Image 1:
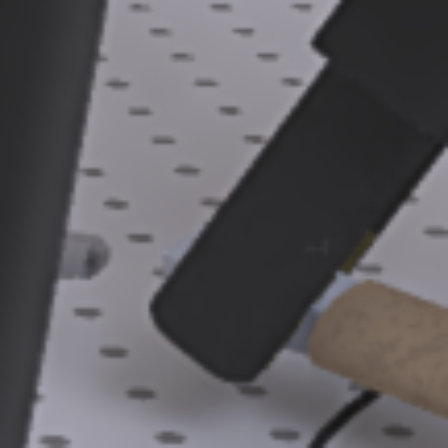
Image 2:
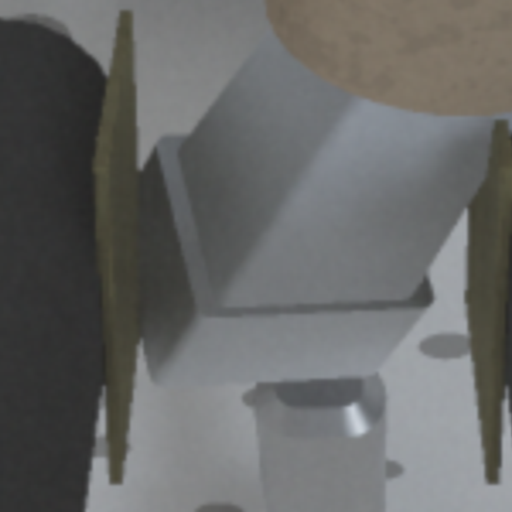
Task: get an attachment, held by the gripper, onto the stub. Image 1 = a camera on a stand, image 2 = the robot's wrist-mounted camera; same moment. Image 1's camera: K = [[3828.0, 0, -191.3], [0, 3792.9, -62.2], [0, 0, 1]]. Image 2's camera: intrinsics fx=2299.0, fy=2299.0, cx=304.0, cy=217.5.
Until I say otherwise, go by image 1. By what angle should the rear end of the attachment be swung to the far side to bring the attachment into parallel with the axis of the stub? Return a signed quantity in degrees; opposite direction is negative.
20

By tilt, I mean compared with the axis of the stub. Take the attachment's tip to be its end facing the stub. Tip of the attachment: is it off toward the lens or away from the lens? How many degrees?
Away from the lens, 20°

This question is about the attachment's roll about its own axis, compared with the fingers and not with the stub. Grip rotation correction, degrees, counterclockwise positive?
-15°

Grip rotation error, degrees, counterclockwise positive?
+15°

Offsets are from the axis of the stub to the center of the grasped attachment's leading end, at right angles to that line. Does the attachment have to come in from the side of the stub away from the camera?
Yes

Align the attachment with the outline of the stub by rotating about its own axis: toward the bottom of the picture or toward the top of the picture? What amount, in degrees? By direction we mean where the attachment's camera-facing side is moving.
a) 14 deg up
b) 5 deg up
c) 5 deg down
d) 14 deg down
a

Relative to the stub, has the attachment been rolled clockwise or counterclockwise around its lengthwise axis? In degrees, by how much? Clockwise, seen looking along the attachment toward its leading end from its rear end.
counterclockwise, 14 deg
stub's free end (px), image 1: (103, 259)
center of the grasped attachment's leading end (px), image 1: (194, 263)
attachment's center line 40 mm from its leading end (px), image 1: (400, 344)
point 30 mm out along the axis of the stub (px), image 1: (288, 291)
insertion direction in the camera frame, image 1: [-0.92, -0.13, 0.36]
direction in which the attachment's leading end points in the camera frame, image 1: [-0.71, -0.25, 0.66]
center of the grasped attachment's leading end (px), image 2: (245, 295)
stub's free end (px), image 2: (319, 387)
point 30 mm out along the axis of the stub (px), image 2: (308, 151)
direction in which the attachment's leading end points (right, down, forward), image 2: [-0.35, 0.51, 0.78]
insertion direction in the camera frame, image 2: [0.03, 0.51, 0.86]
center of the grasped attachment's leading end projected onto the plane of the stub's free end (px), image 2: (255, 391)
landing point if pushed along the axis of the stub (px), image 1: (112, 249)

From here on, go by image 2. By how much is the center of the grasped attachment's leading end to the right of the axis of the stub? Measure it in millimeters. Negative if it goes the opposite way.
-4.4

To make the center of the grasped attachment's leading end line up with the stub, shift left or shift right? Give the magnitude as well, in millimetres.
right, 4.4 mm
